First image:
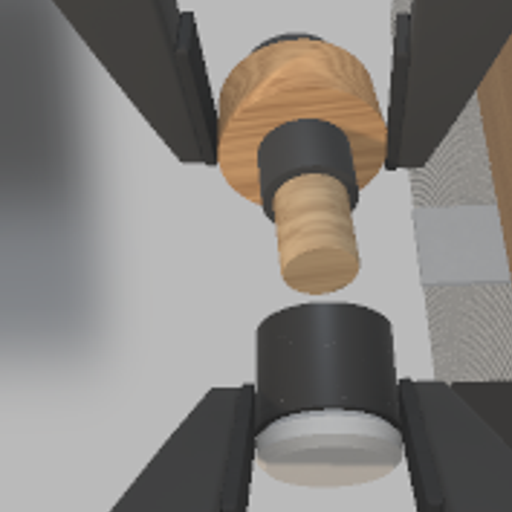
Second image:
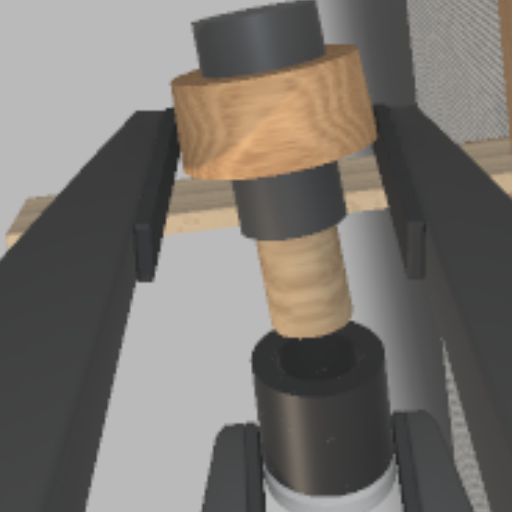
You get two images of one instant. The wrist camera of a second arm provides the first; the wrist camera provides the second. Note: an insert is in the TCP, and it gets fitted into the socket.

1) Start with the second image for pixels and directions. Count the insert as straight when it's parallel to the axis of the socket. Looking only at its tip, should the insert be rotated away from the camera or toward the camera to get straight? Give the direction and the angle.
Away from the camera, 7.3°

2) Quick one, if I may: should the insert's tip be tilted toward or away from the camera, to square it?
Away

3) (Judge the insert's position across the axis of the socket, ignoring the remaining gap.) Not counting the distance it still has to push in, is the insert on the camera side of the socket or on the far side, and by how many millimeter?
On the camera side, 5.2 mm.

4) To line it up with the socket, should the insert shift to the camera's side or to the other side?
the other side

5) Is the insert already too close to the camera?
Yes

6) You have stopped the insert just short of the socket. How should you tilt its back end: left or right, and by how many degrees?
Right, 4.7°

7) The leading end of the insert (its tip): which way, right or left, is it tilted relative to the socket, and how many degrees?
Right, 4.7°

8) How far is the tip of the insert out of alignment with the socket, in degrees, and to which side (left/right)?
4.7 degrees, right
